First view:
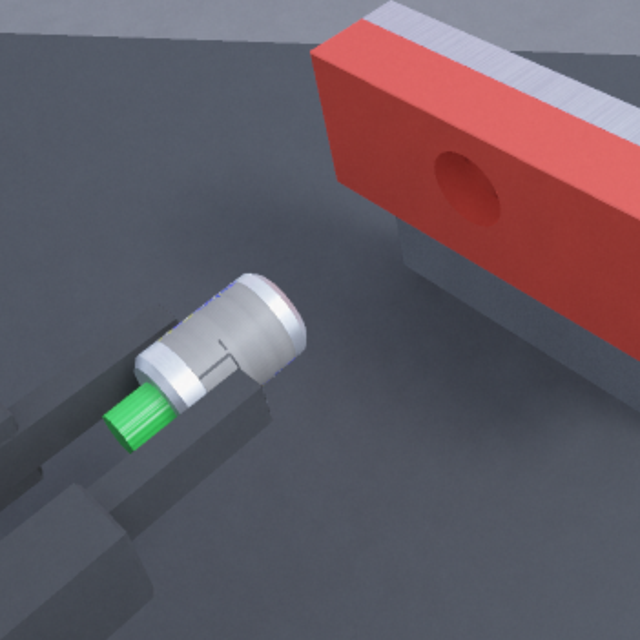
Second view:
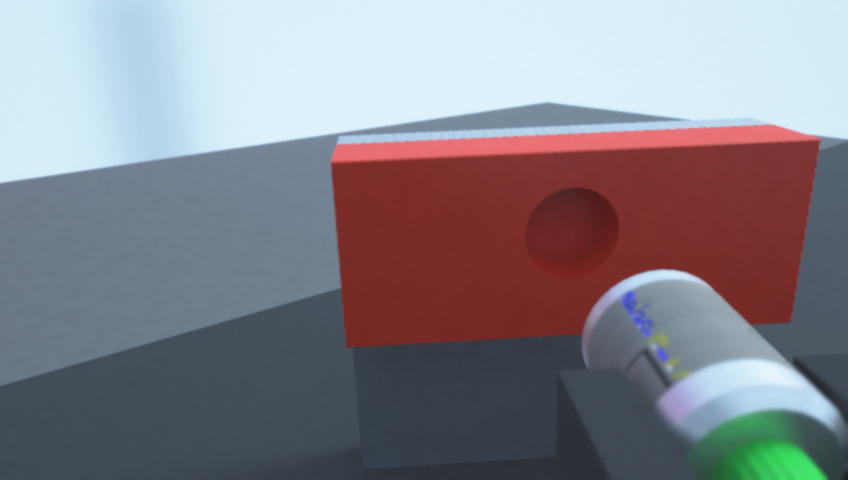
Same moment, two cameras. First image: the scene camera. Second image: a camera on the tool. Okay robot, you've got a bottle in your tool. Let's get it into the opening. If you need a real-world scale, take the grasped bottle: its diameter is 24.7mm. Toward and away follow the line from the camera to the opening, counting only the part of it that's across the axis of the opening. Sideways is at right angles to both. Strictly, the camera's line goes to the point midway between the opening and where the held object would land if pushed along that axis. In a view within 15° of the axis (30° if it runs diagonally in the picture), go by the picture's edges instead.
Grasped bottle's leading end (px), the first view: (279, 307)
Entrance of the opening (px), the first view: (466, 189)
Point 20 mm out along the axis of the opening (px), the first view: (418, 228)
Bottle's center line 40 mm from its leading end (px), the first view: (149, 412)
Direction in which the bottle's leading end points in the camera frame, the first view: [0.68, -0.53, 0.51]
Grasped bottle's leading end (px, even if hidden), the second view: (649, 330)
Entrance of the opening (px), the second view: (572, 233)
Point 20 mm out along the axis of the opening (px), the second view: (594, 260)
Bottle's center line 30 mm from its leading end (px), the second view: (732, 444)
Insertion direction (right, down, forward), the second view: [-0.05, -0.33, 0.94]
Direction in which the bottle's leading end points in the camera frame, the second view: [-0.04, -0.36, 0.93]
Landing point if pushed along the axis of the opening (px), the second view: (556, 217)
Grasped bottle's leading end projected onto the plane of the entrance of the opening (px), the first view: (454, 170)
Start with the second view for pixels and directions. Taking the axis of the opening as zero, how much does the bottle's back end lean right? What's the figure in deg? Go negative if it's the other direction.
-1
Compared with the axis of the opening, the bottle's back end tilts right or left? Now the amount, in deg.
Left, 1°
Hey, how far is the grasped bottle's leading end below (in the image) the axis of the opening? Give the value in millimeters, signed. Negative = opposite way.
-4.7
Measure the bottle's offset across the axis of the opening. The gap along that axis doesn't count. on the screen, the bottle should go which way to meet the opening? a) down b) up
a
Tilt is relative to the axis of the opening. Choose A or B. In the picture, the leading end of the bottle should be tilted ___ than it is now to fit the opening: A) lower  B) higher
A
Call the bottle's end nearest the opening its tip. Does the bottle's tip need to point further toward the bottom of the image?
Yes
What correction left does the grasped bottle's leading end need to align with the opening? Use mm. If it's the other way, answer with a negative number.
-4.6
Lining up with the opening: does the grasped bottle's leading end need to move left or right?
Right
